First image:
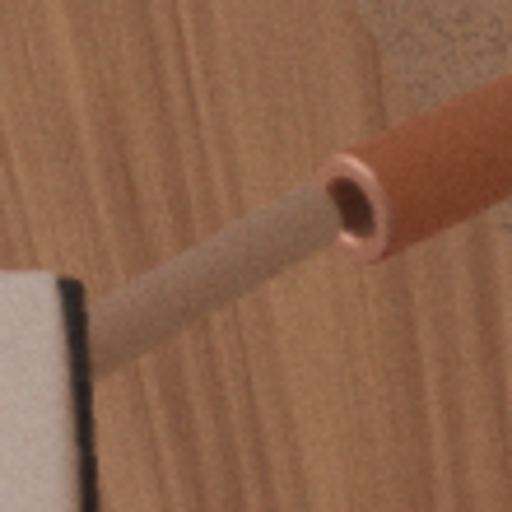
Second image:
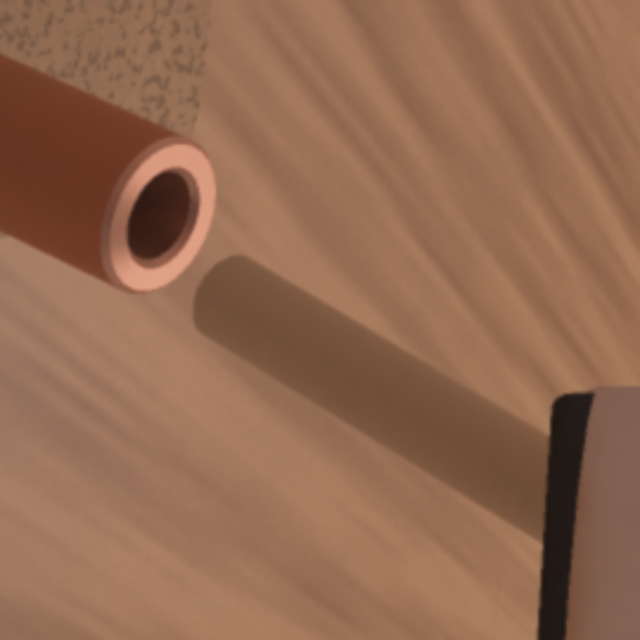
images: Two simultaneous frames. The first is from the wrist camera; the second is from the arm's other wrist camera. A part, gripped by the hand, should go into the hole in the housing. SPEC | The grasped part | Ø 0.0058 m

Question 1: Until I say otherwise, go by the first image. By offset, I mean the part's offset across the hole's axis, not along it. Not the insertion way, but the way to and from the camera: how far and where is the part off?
3 mm too close to the camera
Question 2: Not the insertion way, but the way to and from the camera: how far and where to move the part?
3 mm farther from the camera
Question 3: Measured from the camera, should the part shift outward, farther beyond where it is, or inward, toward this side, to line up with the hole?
Outward
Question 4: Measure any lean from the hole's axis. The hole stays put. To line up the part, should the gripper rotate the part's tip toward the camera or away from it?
Rotate the tip 4° toward the camera.
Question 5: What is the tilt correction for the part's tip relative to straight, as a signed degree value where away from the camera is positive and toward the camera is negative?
-4°
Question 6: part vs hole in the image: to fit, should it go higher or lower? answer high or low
low
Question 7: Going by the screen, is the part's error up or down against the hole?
The error is up on the screen.
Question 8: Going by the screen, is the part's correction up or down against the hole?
The correction is down on the screen.
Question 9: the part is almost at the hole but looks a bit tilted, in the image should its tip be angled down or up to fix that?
its tip should be angled down.
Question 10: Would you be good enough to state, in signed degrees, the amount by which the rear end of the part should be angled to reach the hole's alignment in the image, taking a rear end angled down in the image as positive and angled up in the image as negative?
-4°
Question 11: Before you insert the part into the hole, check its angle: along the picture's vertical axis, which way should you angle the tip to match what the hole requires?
Down
